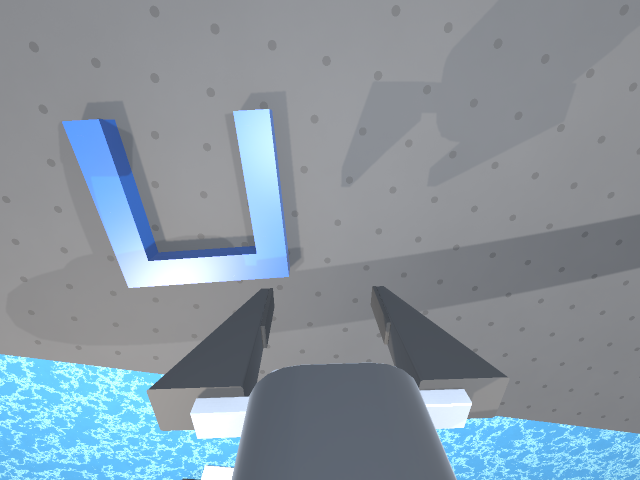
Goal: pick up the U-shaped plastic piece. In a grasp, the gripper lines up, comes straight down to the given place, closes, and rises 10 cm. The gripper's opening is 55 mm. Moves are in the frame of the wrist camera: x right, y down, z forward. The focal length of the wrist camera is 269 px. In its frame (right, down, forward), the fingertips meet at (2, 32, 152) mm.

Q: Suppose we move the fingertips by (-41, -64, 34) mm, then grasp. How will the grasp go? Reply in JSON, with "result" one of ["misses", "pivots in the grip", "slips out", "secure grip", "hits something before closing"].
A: {"result": "misses"}

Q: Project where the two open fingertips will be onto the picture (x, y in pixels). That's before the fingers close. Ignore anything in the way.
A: (223, 193) and (303, 192)
